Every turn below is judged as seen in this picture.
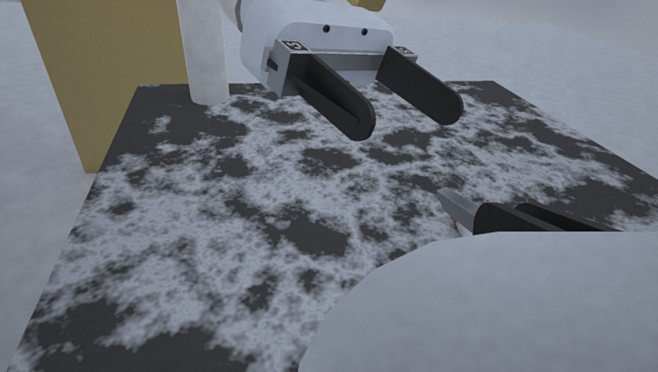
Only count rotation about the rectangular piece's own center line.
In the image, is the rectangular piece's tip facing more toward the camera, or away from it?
Away
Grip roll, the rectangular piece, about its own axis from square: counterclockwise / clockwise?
Counterclockwise
